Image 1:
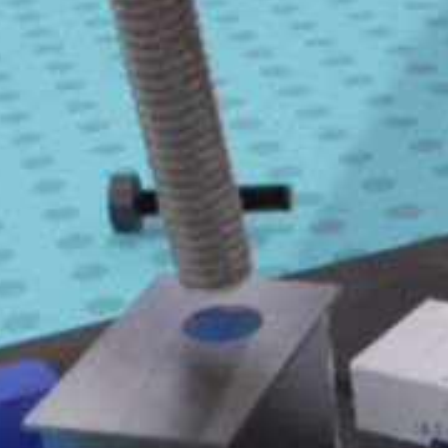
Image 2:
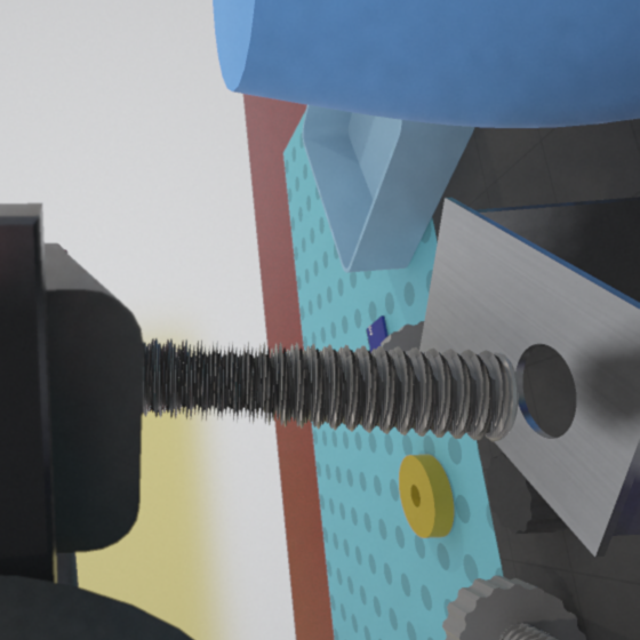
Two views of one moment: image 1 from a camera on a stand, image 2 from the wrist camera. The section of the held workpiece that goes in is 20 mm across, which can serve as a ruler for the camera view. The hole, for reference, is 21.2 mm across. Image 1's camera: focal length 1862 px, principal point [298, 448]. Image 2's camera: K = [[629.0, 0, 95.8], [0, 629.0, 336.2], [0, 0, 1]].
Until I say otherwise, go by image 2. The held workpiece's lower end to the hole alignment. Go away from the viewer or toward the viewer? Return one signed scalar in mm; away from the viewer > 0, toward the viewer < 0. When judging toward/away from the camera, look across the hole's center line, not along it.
3.8

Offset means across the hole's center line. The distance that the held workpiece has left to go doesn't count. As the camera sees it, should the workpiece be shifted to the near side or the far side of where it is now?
the far side

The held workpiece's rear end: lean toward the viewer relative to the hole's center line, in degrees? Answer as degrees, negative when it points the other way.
-7

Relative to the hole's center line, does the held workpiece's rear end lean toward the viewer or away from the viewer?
away

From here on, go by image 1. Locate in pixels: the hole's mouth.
[222, 323]

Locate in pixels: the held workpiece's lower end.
[216, 275]

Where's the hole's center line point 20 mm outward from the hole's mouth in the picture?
[214, 250]

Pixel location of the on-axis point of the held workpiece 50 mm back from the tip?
[175, 99]

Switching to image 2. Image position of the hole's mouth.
[543, 390]

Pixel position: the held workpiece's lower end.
[499, 396]

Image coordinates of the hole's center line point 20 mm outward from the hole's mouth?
[450, 396]

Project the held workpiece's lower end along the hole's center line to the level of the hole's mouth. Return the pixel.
[555, 392]

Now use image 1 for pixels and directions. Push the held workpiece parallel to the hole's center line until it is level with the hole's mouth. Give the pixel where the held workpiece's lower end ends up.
[221, 316]
